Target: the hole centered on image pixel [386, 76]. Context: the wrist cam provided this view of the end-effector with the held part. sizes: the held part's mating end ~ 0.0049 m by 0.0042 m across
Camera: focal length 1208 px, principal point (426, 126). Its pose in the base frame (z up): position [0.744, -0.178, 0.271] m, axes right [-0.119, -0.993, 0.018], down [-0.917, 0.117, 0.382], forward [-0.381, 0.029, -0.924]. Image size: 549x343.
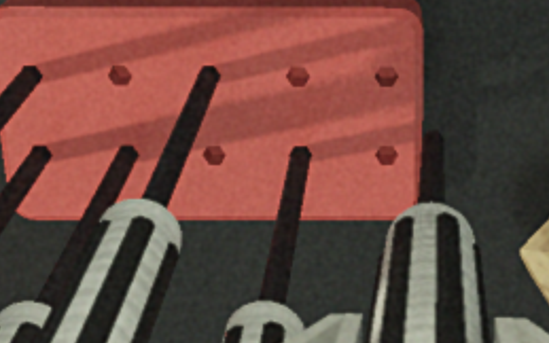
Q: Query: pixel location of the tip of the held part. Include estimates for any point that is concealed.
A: (433, 139)
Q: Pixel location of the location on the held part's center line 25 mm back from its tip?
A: (432, 163)
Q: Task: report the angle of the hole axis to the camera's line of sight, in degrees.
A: 20.1
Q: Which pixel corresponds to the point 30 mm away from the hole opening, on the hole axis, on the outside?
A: (384, 127)
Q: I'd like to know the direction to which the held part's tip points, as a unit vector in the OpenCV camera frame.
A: [0.01, -0.19, 0.98]
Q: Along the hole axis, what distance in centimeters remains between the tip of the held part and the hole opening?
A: 0.80 cm
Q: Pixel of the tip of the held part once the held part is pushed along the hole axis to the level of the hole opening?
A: (432, 125)
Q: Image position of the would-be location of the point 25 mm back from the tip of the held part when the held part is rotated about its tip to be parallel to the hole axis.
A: (435, 187)
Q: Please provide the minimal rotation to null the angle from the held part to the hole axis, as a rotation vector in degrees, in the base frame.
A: [0, -12, 0]
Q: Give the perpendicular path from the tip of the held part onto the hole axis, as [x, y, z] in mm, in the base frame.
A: [13.3, 8.8, 0.0]
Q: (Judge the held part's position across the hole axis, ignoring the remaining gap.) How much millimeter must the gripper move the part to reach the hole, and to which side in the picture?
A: 10.3 mm to the left
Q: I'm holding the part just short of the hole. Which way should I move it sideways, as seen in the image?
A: Left.
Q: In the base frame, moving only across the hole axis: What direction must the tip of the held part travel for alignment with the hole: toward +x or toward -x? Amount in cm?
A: 1.33 cm +x
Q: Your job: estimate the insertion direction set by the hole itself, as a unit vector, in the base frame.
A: [0.00, 0.00, -1.00]
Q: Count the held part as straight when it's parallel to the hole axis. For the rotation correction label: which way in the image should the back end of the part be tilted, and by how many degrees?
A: Right, 1.5°
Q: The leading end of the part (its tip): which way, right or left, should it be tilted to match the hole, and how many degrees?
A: Left, 1.5°
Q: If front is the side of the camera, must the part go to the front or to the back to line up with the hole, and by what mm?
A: To the front, 12.2 mm.
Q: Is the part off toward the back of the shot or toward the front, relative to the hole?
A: Toward the back
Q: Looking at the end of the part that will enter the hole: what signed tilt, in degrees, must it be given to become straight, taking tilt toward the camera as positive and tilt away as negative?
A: 11.6°
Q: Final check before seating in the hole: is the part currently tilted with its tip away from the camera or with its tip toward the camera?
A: It is tilted with its tip 11.6° away from the camera.
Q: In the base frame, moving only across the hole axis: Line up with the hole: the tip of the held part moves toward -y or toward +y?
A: +y
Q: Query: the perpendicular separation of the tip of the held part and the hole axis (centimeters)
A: 1.59
